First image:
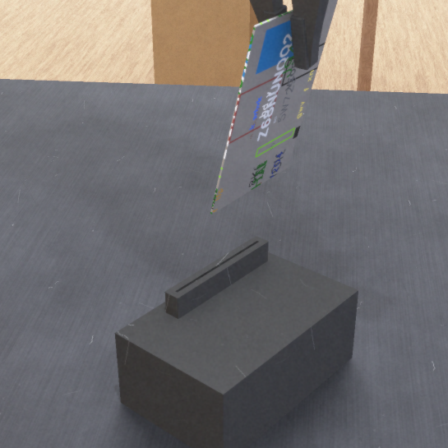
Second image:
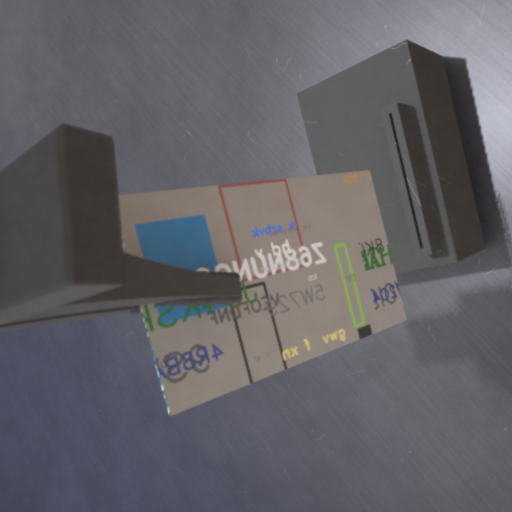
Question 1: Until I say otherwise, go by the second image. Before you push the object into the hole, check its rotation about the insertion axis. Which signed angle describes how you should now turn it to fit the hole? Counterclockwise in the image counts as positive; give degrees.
-2°
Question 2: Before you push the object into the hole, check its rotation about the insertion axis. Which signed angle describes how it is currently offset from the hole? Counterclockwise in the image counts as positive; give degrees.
+2°
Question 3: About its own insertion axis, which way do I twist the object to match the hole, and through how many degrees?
Clockwise, through 2 degrees.
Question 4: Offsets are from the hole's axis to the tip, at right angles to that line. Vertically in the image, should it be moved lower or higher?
Higher
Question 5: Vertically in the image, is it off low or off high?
Low
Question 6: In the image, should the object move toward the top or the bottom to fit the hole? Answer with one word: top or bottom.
top
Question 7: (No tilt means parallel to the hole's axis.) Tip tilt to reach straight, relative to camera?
15° away from the camera.
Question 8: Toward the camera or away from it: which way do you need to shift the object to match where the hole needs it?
Away
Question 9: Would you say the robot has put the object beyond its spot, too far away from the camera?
No
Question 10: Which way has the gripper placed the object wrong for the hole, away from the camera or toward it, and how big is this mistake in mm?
Toward the camera, 3 mm.
